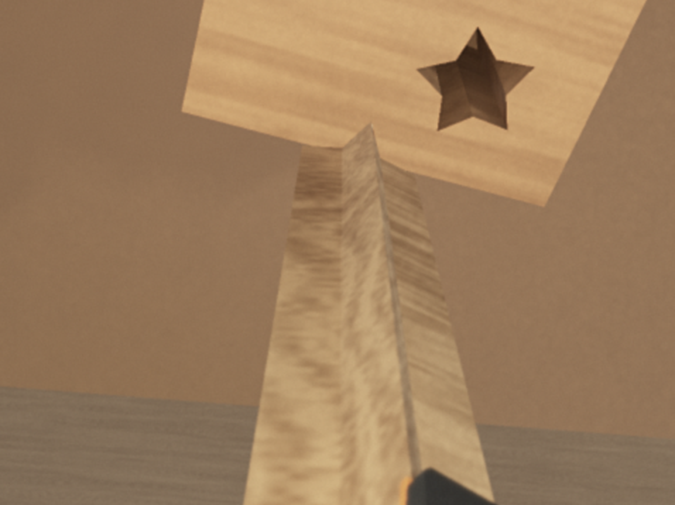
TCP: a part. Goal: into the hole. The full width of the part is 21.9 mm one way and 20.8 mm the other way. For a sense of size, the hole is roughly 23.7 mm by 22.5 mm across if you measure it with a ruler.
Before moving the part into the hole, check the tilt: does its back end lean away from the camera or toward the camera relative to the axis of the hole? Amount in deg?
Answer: toward, 9°
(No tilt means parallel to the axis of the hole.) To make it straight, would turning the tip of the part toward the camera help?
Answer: Yes
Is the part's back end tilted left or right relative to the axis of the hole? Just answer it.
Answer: right
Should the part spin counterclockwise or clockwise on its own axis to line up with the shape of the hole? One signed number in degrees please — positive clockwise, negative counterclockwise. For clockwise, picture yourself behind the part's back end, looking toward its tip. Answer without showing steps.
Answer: -18
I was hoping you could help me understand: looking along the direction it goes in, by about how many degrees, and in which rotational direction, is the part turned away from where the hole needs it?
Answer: 18° clockwise
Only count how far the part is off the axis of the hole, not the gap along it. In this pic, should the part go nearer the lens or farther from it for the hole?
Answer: Nearer
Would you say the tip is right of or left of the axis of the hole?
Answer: left
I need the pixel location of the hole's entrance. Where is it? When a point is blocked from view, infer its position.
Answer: [474, 85]
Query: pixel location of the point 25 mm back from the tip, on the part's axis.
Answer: [355, 234]
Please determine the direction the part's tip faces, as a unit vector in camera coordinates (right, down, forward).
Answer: [-0.05, -0.35, 0.93]
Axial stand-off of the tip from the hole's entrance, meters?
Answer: 0.015 m
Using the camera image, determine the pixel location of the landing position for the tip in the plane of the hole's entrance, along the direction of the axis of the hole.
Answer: [354, 140]
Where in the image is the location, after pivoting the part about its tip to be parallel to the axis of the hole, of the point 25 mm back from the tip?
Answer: [352, 255]
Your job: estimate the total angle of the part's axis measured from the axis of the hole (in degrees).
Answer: 9°
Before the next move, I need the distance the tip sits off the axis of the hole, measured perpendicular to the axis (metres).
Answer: 0.027 m
